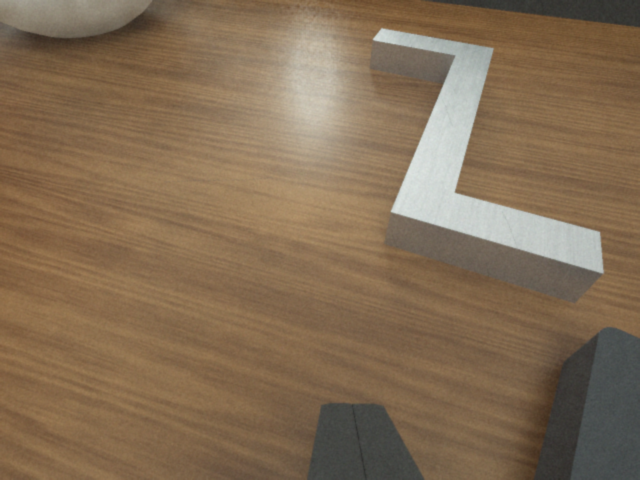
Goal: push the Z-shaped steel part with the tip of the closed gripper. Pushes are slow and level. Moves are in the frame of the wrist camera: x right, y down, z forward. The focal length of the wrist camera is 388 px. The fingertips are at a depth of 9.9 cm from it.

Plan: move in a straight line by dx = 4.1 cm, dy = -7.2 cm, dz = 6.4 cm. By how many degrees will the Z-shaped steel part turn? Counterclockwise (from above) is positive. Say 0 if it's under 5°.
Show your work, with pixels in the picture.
The push goes from (351, 411) to (436, 172).
In the picture, it goes mostly up.
The center of mass is at (450, 125). Projected to the push's height, it's at (447, 132).
The push's line passes through the center of mass.
Pushing up, through the center of mass, slides it with almost no turn.
Answer: 0
